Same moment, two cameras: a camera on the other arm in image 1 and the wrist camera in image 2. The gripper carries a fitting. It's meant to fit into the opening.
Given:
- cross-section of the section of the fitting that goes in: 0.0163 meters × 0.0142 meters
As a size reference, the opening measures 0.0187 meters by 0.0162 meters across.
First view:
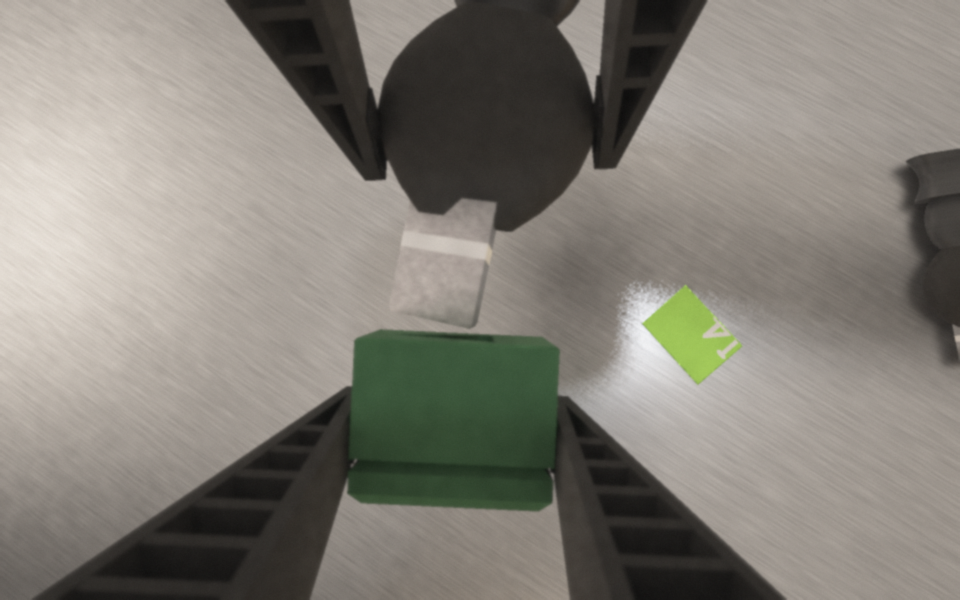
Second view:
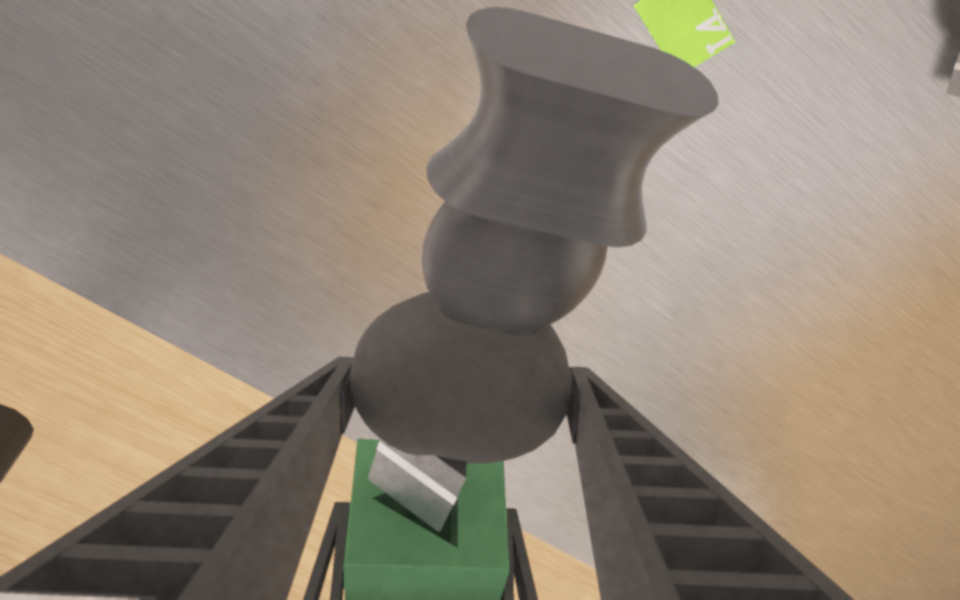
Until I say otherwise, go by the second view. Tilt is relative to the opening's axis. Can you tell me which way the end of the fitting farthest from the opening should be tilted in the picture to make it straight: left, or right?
Left
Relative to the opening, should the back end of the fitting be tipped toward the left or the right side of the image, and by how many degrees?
Toward the left side, 9 degrees
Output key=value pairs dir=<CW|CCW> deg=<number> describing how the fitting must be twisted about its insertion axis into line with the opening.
dir=CCW deg=3
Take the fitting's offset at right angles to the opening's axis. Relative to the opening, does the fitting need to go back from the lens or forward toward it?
Forward toward the lens, 0.8 mm.
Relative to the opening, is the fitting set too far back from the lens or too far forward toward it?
Too far back from the lens, 0.8 mm.
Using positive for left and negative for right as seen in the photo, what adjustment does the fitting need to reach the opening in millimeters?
-2.5 mm
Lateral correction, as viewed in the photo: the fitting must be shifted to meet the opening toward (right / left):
Right
